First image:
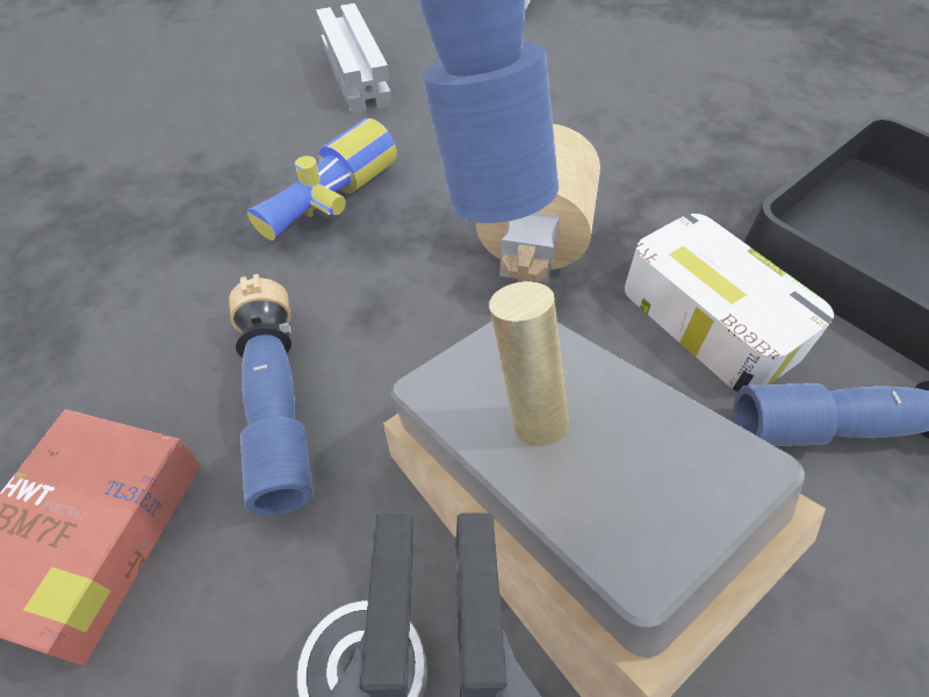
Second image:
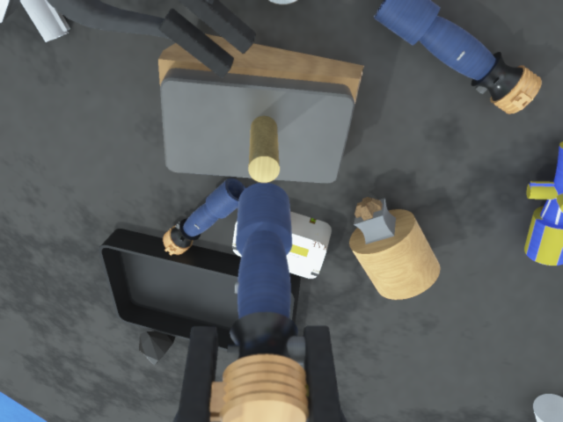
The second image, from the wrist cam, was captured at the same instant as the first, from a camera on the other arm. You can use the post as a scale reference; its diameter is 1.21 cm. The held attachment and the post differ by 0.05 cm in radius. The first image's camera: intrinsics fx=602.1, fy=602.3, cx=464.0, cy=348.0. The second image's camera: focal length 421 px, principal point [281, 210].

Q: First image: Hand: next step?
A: It's lined up and straight, so guide it straight on.
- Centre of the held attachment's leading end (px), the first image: [504, 196]
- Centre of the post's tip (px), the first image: [521, 300]
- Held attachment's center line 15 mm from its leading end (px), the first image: [489, 103]
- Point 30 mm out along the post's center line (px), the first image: [496, 145]
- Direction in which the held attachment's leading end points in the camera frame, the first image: [0.19, 0.75, 0.63]
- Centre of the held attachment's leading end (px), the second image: [264, 203]
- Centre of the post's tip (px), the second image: [264, 169]
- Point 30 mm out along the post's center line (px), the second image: [264, 218]
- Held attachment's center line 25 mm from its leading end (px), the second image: [264, 253]
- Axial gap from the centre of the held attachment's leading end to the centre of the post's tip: 21 mm
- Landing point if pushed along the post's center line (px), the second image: [264, 169]
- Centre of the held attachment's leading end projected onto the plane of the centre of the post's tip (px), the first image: [521, 300]
